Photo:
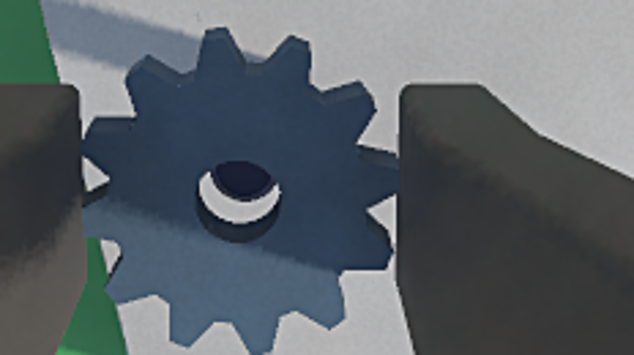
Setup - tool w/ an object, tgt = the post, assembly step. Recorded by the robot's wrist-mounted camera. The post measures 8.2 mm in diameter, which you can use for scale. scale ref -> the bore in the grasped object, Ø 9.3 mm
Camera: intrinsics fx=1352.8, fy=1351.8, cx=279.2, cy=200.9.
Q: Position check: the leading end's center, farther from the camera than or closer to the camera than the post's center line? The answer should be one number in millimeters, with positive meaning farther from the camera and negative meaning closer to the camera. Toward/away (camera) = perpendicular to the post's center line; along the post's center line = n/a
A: 1.4

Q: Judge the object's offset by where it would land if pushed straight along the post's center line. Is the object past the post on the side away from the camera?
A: Yes
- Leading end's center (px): (239, 183)
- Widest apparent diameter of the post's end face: 57 px
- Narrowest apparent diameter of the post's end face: 54 px
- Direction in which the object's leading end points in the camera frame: [0.00, -0.28, 0.96]
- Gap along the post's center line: 1.1 mm
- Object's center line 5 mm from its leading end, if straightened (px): (236, 195)
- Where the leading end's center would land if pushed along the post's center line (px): (240, 180)
